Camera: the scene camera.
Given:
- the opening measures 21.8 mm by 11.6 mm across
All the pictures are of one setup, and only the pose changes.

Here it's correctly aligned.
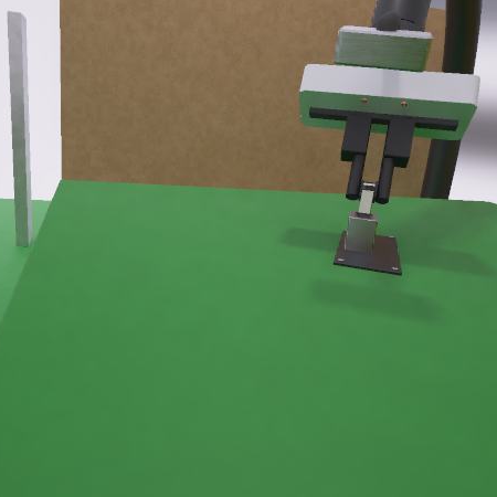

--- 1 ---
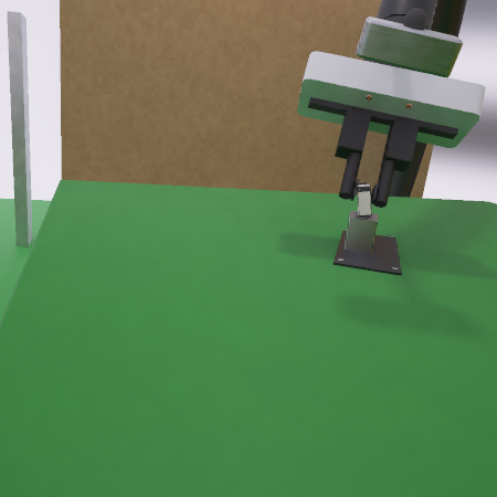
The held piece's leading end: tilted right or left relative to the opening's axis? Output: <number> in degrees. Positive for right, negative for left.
12.0
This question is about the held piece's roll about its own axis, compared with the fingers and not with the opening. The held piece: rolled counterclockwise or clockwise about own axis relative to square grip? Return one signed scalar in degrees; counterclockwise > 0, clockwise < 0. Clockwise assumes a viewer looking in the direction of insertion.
-0.9
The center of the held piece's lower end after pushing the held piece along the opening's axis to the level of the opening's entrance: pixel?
(364, 218)
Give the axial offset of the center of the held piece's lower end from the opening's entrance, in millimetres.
3.3
